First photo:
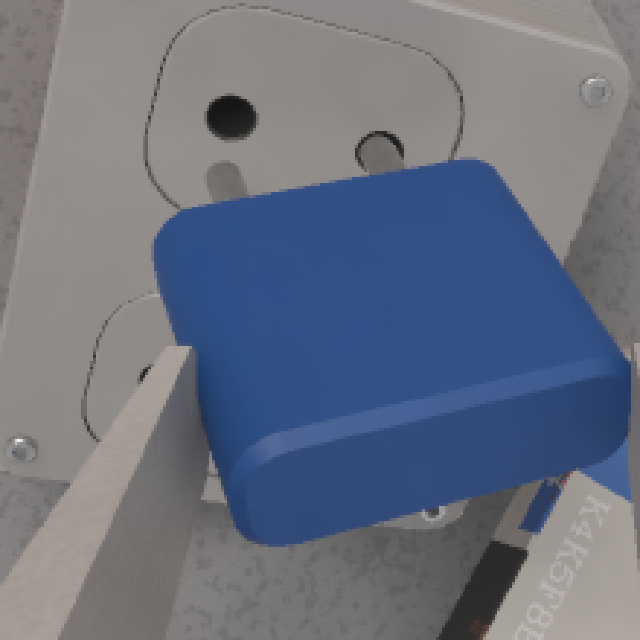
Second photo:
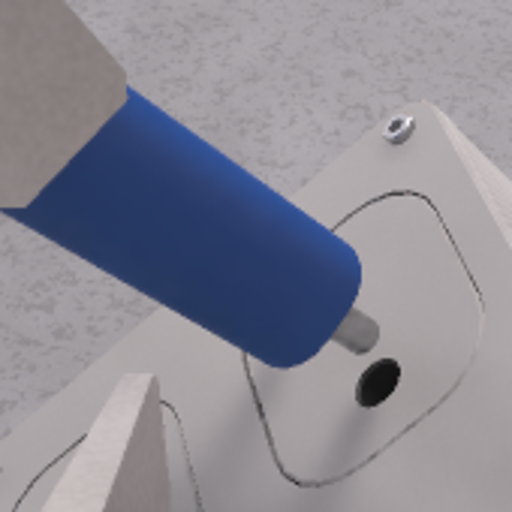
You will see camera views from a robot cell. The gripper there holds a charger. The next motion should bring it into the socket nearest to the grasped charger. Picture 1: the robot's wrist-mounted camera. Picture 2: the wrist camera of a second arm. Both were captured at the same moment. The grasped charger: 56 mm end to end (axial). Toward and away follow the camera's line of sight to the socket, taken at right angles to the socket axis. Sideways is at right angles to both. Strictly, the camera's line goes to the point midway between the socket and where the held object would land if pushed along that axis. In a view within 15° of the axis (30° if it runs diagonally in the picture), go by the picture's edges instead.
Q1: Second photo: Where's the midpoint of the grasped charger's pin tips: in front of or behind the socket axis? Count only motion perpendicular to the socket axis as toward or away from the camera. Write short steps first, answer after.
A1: The second photo: leading end at [314, 299], socket at [356, 331]
The first photo: leading end at [300, 161], socket at [307, 136]
Let g be the gap along the axis, d the offset away from the second photo's camera, and s the offset downward in the second photo
s ≈ 0.2 mm
In the second photo it looks 5.9 mm out along the axis: 0.8 g + 0.6 d = 5.9
In the first photo it looks -1.1 mm across the axis (right is positive): -1.0 d - 0.03 s = -1.1
Solving: g = 6.6 mm, d = 1.1 mm
So: behind
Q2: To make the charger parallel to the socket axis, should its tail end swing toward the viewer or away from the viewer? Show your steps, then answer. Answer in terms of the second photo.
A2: If it were straight, the charger would be seen about 55° from end-on
It's seen about 43° from end-on
Its tail end leans 55 - 43 = 12° toward the viewer, so its leading end points away from the viewer
So: away
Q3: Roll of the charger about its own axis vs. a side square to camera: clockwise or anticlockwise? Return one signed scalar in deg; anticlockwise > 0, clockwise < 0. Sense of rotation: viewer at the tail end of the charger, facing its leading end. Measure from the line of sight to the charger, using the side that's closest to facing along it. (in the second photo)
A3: -3
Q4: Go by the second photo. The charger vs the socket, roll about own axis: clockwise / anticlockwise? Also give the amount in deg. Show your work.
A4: Across its leading end, its midline runs from [304, 314] to [325, 284]
Matched to the socket, that would run from [301, 310] to [328, 287]
So it's rolled about 19° anticlockwise
So: anticlockwise, 19°
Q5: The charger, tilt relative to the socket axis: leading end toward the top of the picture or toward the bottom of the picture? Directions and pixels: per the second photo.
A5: up
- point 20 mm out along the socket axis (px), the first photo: [314, 213]
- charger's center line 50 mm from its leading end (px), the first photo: [429, 420]
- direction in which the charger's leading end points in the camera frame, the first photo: [-0.40, -0.58, 0.71]
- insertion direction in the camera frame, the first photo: [-0.21, -0.54, 0.82]
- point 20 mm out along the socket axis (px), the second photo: [240, 236]
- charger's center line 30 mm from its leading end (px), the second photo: [138, 185]
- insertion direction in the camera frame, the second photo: [0.54, 0.51, 0.67]
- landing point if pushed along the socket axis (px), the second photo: [350, 329]
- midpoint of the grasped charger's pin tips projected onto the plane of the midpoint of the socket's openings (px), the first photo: [298, 137]
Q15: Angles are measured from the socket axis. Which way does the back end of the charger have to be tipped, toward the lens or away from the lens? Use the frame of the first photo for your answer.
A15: Toward the lens
